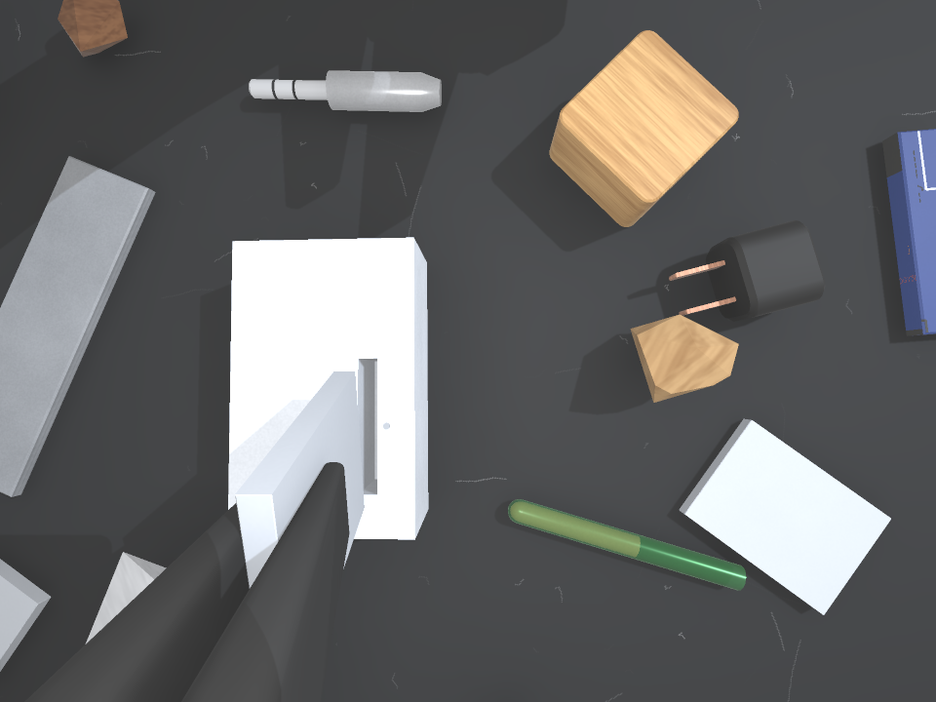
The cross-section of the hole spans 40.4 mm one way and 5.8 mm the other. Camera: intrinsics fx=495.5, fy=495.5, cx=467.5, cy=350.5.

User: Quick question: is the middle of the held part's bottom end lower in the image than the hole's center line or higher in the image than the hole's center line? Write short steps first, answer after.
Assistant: Leading end at [350, 441], hole at [367, 426]
Gap along the axis ≈ 15.5 mm
Pushed straight in, it lands at [364, 435]
Its miss has a component of 9.0 px toward the bottom of the picture
Scale that way ≈ 3.37 px/mm
Offset = 9.0 / 3.37 = 2.7 mm
Answer: lower

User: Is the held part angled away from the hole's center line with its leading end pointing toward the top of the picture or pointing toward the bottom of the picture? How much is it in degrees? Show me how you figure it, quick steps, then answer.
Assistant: Leading end at [350, 441]
10 mm back along its center line: [340, 460]
If it were straight, that would be at [338, 447]
The difference has a component of 13.6 px toward the bottom of the picture
At about 4.08 px/mm, that's 13.6 / 4.08 = 3.3 mm
Its back end leans asin(3.3 / 10) = 19° that way, so its leading end points toward the top of the picture
Answer: up, 19 degrees

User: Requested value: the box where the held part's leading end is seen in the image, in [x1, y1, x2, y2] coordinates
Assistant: [334, 370, 364, 507]

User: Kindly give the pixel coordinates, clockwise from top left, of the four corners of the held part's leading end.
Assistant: [334, 370], [355, 370], [364, 507], [345, 507]

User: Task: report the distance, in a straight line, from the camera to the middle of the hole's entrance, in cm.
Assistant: 15.3 cm

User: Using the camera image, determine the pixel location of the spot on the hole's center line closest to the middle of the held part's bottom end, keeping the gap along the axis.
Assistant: [353, 431]
